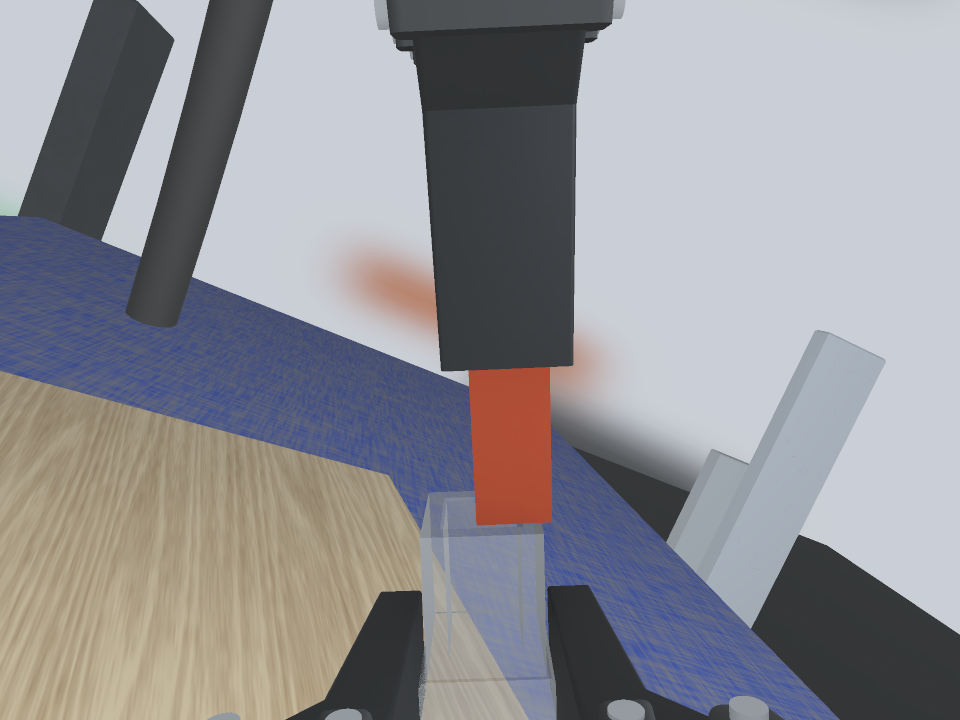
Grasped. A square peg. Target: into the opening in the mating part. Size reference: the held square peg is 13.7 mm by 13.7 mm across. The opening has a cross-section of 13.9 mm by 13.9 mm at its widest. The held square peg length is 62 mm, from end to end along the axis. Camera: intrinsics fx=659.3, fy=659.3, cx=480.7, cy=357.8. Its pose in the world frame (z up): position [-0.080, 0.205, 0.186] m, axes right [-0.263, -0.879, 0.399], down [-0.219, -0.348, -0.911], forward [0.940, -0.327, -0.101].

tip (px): [512, 505]
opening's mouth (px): [481, 511]
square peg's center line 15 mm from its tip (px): [509, 432]
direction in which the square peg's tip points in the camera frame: [0.04, 0.96, 0.28]
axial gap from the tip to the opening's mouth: 0.9 mm
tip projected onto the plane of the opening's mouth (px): [512, 509]
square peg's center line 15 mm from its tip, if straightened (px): [510, 428]
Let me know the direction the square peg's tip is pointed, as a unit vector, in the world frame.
[0.04, -0.46, -0.89]
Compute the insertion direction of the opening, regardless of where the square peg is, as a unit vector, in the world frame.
[-0.07, -0.43, -0.90]
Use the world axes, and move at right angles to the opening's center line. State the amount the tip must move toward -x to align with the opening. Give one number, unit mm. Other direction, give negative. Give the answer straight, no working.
-1.3
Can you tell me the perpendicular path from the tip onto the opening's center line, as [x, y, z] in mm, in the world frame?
[1.3, 5.2, -2.6]
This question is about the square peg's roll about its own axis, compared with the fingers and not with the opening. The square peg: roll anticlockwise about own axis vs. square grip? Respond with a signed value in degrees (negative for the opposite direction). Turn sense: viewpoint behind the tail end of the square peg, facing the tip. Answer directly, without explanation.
0
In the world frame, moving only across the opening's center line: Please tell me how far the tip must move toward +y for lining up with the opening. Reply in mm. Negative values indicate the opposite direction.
5.2
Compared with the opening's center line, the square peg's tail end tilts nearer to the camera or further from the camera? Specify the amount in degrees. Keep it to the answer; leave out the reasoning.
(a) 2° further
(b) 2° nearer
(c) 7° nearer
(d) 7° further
c
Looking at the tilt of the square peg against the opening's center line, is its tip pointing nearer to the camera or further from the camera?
further
